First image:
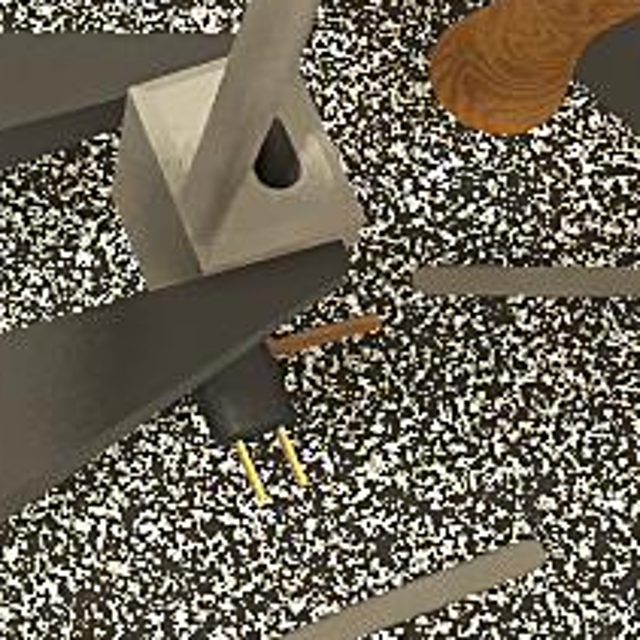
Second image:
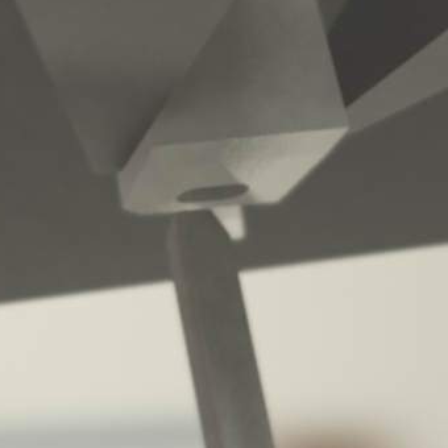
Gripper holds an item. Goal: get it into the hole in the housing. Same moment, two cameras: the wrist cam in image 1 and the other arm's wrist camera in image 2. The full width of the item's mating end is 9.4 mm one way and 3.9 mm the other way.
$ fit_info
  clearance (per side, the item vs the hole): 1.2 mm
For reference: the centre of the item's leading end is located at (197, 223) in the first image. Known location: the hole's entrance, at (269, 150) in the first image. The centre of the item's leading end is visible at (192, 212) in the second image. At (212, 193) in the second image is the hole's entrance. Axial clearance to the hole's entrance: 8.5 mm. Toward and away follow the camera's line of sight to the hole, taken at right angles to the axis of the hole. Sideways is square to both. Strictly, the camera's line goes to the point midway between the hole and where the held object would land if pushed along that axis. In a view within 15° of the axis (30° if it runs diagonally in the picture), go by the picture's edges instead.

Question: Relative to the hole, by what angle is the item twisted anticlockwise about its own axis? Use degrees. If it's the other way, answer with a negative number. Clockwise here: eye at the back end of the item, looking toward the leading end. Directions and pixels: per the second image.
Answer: -11
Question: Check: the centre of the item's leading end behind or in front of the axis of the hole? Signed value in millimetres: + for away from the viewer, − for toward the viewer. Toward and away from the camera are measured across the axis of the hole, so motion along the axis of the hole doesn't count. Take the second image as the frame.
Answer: -17.0
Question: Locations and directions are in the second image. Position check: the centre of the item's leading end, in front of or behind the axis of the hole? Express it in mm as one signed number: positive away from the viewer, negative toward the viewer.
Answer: -17.0
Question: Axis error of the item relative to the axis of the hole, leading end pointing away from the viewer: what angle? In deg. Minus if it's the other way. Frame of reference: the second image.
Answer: -3
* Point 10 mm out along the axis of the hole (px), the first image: (281, 123)
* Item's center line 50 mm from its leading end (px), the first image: (264, 53)
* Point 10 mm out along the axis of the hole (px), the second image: (224, 251)
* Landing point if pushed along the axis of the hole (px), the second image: (182, 157)
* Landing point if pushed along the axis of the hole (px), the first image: (190, 242)
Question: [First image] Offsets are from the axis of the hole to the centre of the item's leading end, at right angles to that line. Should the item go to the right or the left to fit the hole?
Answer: It should go to the right.
